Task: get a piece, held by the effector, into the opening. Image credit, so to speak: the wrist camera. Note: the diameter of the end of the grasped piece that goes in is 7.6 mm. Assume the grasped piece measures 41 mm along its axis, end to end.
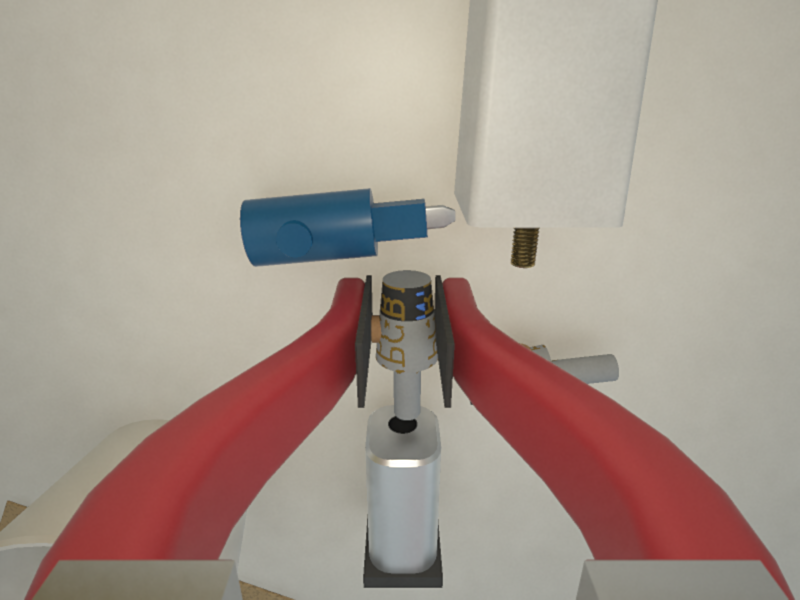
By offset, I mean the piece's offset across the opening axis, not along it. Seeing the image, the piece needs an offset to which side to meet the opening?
The left
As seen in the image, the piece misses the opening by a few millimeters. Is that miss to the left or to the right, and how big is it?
To the right, 1 mm
